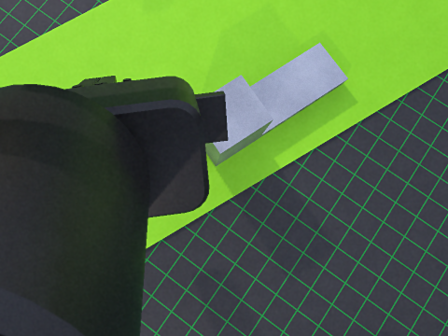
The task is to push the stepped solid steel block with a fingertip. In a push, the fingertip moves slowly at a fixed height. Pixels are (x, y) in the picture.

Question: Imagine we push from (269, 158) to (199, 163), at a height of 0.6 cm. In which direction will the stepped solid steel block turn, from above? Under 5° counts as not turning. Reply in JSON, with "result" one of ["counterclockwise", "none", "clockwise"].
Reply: {"result": "clockwise"}
